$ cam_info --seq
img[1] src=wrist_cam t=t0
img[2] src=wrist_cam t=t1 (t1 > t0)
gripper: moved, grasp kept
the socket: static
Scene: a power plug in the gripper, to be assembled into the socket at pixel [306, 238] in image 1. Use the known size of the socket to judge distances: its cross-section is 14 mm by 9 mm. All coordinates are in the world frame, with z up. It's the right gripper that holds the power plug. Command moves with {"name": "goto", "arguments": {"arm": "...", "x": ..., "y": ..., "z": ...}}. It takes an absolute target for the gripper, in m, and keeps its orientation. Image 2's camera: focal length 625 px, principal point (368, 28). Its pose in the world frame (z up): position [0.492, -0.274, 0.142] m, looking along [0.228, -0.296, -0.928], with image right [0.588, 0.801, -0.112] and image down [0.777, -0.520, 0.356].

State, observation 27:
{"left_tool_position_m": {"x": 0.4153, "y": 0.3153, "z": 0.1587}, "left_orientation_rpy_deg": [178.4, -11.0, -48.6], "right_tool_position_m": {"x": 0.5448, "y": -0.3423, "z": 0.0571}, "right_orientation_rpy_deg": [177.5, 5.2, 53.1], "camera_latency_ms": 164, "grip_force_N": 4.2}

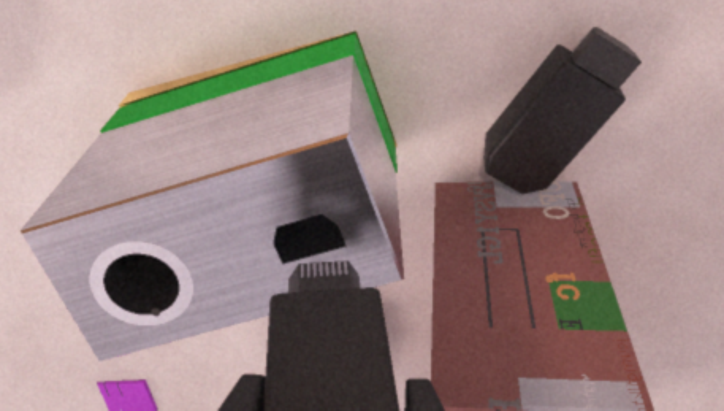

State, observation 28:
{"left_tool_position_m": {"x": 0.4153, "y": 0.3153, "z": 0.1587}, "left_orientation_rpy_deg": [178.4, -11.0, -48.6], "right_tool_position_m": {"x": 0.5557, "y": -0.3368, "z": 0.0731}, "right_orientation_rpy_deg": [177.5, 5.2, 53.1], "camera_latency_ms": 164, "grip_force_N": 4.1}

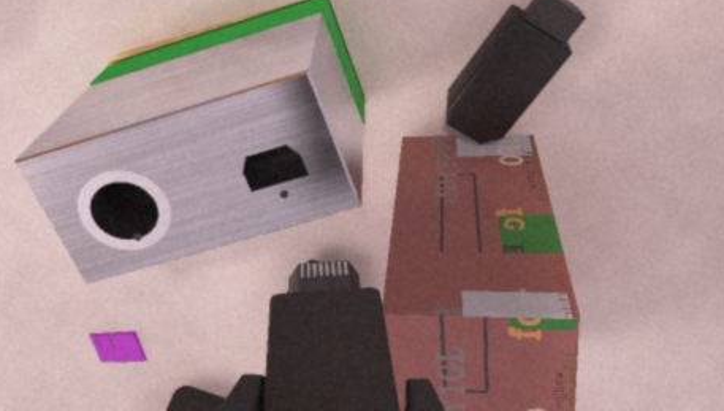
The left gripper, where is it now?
{"x": 0.4153, "y": 0.3153, "z": 0.1587}
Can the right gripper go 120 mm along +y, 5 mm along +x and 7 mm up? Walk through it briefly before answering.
Now at {"x": 0.5557, "y": -0.3368, "z": 0.0731}
Move by {"x": 0.0050, "y": 0.1200, "z": 0.0070}
x: 0.5557 + 0.0050 = 0.5607
y: -0.3368 + 0.1200 = -0.2168
z: 0.0731 + 0.0070 = 0.0801
Answer: {"name": "goto", "arguments": {"arm": "right", "x": 0.5607, "y": -0.2168, "z": 0.0801}}
